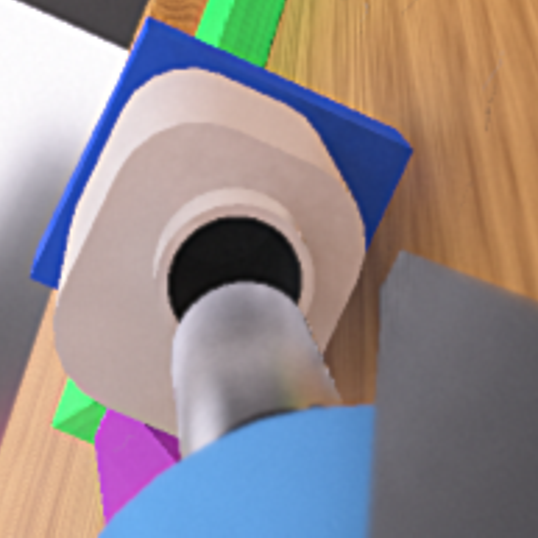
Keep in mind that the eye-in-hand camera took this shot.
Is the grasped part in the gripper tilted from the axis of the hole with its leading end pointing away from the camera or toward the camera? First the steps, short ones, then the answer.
If it were straight, the grasped part would be seen about 27° from end-on
It's seen about 25° from end-on
Its back end leans 27 - 25 = 2° toward the camera, so its leading end points away from the camera
Final answer: away
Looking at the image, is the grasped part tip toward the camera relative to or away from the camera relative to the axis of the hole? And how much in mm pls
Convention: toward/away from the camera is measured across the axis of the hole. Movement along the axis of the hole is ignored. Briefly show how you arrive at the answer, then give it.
Leading end at [242, 352], hole at [235, 283]
Gap along the axis ≈ 9.3 mm
Pushed straight in, it lands at [234, 310]
Its miss has a component of 26.4 px away from the camera
Scale that way ≈ 8.92 px/mm
Offset = 26.4 / 8.92 = 3.0 mm
Final answer: 3.0 mm away
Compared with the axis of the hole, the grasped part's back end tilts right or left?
right
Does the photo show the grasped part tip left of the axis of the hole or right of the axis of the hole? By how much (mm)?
0.6 mm left
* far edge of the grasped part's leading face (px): [254, 419]
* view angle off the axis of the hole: 24 deg
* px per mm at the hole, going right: 9.1
